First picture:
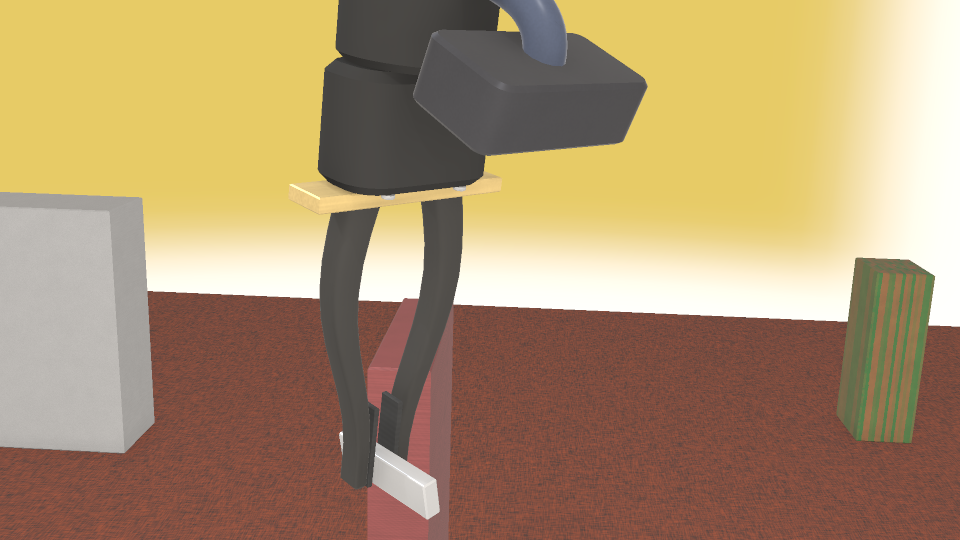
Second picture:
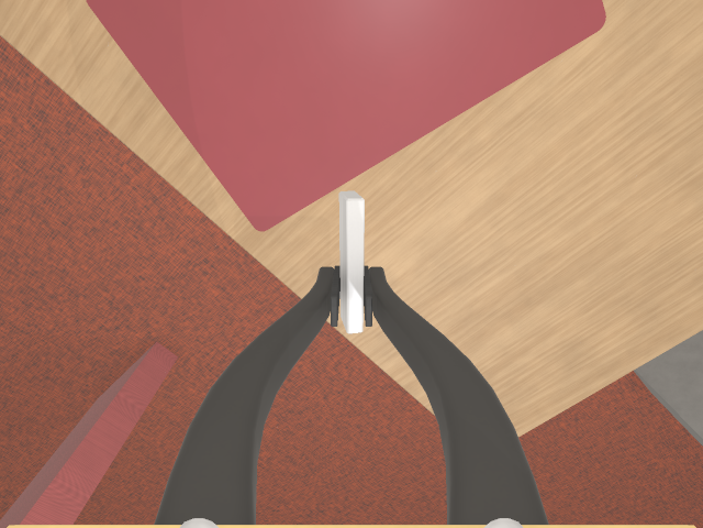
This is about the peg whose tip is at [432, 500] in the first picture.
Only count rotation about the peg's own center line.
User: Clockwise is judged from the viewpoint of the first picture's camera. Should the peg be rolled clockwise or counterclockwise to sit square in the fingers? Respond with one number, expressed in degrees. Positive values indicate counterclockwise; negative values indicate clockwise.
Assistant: -12
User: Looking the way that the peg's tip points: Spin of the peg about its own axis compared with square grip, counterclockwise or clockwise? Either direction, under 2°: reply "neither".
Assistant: Clockwise
